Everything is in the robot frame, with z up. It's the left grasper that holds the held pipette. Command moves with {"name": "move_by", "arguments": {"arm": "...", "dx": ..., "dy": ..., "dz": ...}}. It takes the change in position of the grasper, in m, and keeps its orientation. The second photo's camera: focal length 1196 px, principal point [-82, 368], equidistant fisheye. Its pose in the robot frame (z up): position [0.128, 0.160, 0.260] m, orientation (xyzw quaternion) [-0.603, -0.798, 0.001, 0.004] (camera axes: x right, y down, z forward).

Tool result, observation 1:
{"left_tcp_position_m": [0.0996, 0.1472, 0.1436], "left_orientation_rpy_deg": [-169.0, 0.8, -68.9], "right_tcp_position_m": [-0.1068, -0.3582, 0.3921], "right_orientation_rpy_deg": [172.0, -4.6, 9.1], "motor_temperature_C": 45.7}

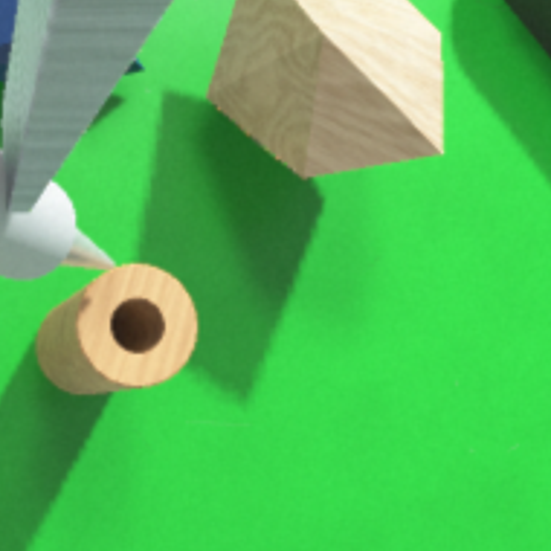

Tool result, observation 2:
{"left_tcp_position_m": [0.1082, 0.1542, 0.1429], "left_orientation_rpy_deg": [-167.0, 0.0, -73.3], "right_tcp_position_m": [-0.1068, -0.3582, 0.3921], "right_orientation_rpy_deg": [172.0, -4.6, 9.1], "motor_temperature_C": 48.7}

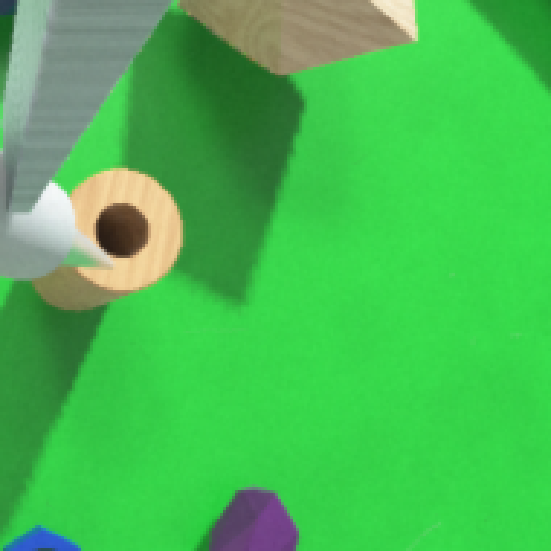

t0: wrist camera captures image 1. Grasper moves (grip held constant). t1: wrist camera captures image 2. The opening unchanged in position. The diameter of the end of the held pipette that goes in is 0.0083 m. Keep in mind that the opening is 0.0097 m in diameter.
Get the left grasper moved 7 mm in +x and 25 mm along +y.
{"name": "move_by", "arguments": {"arm": "left", "dx": 0.0070, "dy": 0.0250, "dz": 0.0000}}

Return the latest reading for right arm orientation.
[172.0, -4.6, 9.1]
